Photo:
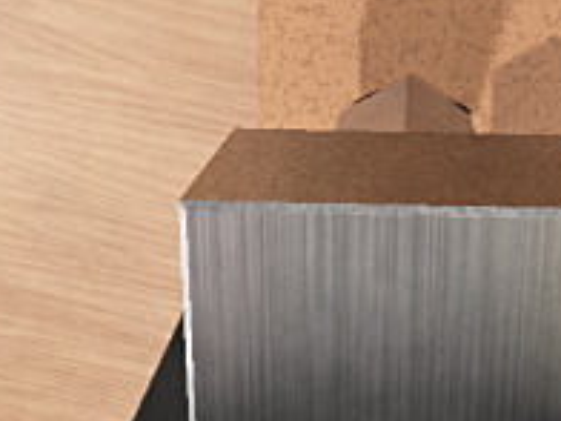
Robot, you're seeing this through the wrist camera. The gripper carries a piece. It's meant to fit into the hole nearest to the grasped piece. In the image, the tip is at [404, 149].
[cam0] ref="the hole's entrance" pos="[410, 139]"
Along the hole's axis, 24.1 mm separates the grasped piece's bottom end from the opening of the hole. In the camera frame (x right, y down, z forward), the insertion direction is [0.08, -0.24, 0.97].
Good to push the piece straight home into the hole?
Not yet. Tilt the piece's back end 5 degrees to the left, pivoting on its tip. Move the piece 3.7 mm away from the viewer. Then guide it straight in.
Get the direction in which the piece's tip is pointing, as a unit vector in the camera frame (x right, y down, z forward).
[-0.01, -0.26, 0.97]
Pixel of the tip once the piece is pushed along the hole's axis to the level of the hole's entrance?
[413, 126]
